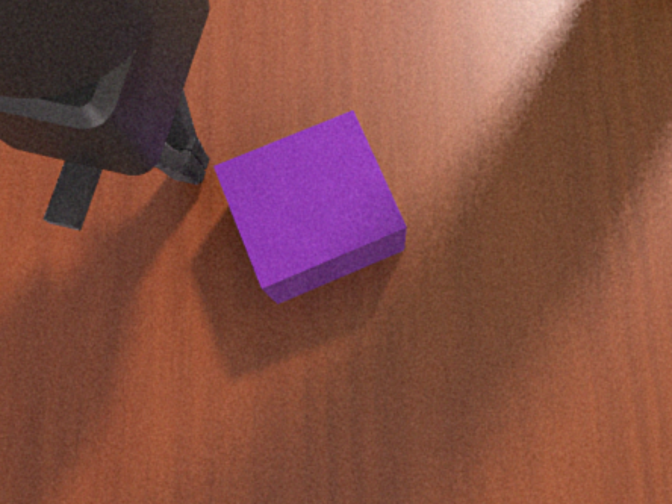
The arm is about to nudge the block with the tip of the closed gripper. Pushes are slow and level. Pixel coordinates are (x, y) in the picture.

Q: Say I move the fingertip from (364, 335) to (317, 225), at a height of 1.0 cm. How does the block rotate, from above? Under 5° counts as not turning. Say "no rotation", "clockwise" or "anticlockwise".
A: no rotation
